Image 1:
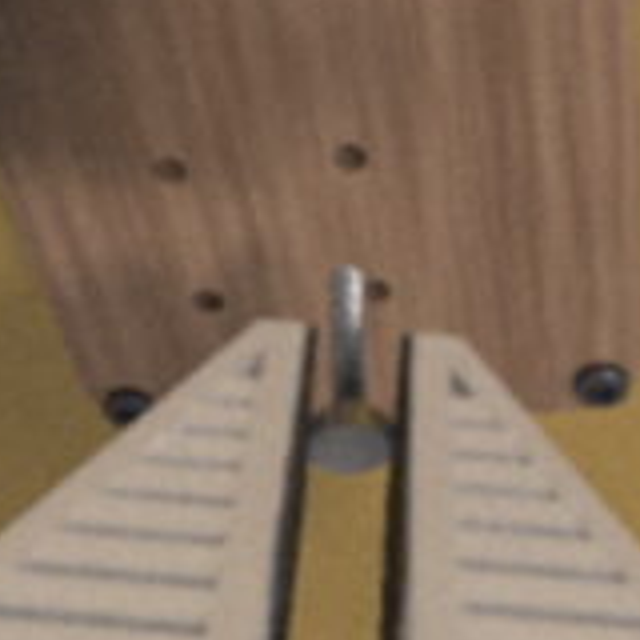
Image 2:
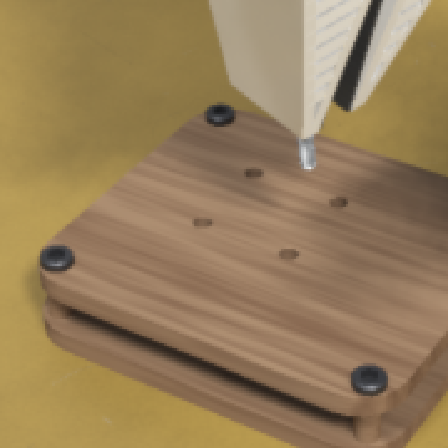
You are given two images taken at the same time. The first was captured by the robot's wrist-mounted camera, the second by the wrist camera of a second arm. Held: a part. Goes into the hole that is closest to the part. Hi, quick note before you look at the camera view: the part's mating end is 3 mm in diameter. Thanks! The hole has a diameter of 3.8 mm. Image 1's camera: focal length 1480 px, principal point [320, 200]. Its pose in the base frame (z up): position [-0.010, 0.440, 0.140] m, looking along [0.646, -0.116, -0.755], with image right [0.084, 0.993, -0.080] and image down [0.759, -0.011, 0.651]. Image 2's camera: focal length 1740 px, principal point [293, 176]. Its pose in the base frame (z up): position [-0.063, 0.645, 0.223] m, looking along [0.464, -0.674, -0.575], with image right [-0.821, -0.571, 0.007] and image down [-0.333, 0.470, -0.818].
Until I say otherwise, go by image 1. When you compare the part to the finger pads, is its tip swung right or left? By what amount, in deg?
Left, 5°

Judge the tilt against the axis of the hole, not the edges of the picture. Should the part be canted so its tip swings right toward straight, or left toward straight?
Right

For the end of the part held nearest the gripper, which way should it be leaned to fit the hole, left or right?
left

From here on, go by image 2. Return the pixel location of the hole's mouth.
[288, 253]

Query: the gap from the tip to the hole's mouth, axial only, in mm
24.0 mm

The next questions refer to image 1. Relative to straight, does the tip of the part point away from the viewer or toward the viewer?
toward

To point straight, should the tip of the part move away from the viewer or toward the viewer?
away

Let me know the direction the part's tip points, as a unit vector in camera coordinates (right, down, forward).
[-0.01, -0.70, 0.72]

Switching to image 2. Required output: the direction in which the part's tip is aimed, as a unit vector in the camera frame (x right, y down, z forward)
[0.09, 0.80, 0.60]

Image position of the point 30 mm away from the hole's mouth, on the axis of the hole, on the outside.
[289, 124]

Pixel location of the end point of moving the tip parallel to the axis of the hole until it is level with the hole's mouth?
[306, 267]

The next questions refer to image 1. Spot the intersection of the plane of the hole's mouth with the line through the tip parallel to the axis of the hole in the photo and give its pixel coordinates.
[360, 118]

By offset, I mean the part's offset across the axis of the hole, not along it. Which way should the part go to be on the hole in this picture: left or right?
left

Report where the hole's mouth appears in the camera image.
[348, 159]

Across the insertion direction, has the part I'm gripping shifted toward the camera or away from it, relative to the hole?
It has shifted toward the camera.

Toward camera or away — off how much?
5.6 mm toward the camera.

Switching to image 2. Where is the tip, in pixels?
[308, 165]

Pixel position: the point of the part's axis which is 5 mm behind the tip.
[305, 143]

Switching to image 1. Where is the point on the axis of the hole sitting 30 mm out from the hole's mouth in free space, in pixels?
[327, 364]

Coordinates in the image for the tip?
[345, 276]

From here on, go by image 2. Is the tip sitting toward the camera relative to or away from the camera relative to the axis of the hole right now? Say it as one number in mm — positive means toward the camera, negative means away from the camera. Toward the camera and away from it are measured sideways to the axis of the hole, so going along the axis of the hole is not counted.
4.5
